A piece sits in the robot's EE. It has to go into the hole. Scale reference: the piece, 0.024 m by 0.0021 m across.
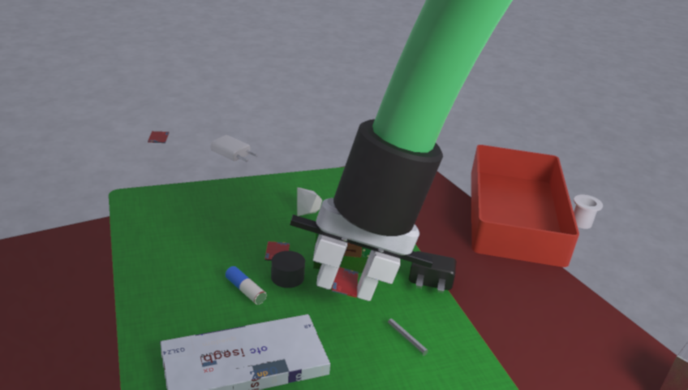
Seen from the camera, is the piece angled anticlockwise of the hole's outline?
No

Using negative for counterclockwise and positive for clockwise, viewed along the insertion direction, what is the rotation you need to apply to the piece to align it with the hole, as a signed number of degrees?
-13°

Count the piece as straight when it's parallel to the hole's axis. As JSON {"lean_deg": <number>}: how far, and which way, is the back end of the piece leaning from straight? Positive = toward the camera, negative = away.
{"lean_deg": -6}

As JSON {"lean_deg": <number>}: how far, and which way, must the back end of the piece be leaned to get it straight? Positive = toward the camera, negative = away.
{"lean_deg": 6}

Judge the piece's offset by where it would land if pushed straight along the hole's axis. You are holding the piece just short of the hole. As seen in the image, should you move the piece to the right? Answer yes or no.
No

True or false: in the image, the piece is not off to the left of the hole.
True

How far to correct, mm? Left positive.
4.0 mm
